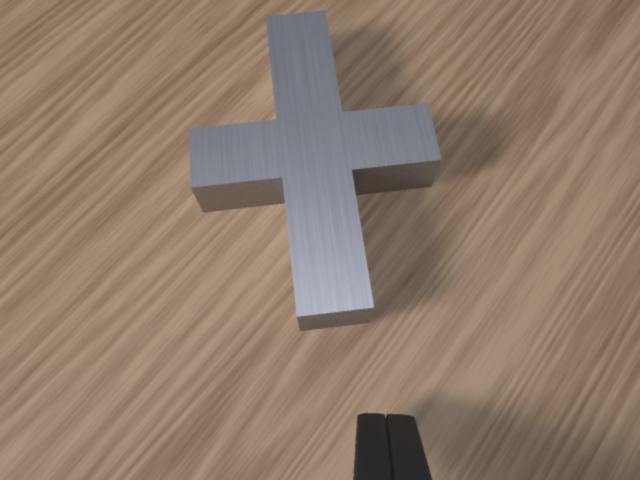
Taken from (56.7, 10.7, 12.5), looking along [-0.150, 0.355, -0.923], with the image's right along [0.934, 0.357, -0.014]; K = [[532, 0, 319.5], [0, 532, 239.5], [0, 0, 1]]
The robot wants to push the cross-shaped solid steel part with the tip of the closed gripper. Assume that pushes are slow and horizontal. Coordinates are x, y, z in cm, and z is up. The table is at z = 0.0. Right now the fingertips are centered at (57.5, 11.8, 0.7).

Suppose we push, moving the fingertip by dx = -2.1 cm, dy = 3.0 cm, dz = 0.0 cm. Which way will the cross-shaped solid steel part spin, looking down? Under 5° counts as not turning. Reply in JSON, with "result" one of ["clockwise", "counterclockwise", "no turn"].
{"result": "no turn"}

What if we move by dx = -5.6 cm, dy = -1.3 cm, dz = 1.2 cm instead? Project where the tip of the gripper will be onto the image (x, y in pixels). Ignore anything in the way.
(100, 378)
